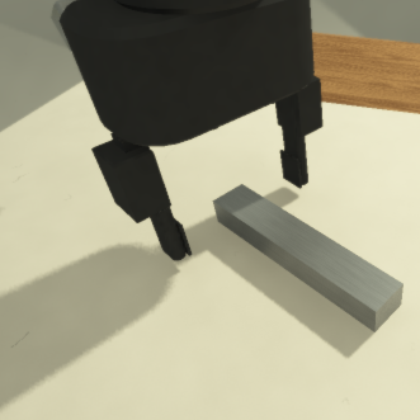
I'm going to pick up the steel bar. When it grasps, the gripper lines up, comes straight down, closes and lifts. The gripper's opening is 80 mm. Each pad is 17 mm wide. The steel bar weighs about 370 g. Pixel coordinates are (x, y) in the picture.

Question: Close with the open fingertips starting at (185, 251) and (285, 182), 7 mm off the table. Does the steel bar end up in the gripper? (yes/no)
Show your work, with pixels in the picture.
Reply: Way in: clear.
The fingers overlap it by 10 mm from their tips.
Width at the pads: 22 mm
Once gripped, the pads press on it head-on.
Weight: about 370 g
Center of mass: (300, 249), 51 mm horizontally from the middle of where it's gripped
The pads can hold that.
Answer: yes
